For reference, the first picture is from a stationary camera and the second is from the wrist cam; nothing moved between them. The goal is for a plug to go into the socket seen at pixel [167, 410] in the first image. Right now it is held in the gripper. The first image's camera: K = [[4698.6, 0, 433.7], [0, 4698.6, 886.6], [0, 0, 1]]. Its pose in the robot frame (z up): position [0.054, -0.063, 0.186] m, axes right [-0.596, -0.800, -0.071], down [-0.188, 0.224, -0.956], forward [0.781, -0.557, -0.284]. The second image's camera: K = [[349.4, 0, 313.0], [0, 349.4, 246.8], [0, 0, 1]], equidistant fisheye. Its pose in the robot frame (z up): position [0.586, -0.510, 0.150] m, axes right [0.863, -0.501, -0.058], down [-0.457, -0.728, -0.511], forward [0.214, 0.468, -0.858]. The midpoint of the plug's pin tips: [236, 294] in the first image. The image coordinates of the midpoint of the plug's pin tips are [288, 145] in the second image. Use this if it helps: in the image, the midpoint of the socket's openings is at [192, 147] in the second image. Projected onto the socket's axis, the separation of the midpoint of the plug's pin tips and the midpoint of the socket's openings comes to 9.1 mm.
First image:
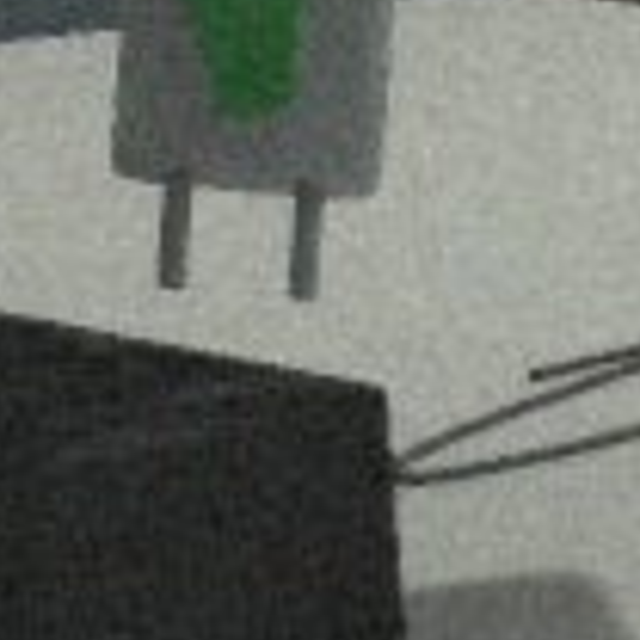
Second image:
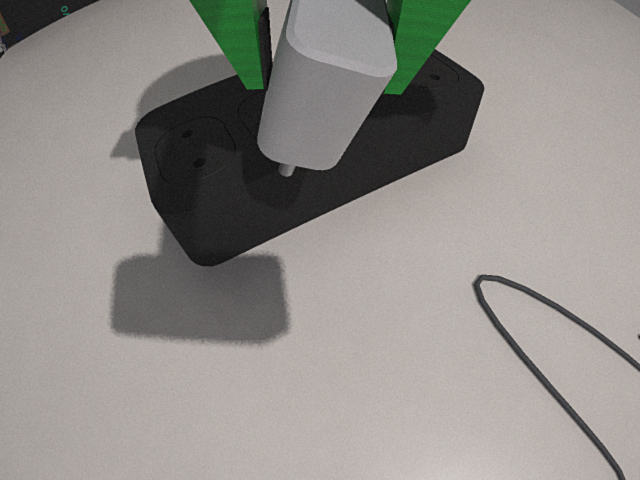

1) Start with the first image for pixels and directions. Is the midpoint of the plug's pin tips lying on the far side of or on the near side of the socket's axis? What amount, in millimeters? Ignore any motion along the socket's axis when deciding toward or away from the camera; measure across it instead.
37.6 mm to the far side
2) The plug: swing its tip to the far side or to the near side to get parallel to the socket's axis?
Far side
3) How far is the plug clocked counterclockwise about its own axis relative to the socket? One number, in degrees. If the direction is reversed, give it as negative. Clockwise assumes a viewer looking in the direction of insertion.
-30
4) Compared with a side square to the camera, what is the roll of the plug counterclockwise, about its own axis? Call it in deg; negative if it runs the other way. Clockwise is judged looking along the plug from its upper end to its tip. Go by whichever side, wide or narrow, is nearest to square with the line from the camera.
1
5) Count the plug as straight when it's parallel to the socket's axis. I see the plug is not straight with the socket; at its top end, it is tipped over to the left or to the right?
It is tipped to the right.
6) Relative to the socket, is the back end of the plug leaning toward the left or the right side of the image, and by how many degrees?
Toward the right side, 9 degrees
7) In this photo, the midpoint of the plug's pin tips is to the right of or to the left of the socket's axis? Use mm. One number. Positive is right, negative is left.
11.1
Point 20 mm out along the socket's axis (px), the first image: [154, 265]
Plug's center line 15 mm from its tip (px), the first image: [244, 191]
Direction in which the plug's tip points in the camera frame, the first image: [-0.07, 1.00, -0.07]
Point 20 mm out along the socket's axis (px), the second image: [175, 104]
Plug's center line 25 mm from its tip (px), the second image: [310, 87]
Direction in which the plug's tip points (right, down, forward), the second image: [-0.28, 0.33, 0.90]
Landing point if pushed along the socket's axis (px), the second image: [291, 165]
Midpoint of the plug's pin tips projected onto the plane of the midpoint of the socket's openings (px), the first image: [241, 356]
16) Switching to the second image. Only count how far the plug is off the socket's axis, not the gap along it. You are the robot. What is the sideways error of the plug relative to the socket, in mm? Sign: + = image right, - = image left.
+30.6 mm
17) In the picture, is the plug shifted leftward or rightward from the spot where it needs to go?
It's shifted rightward.
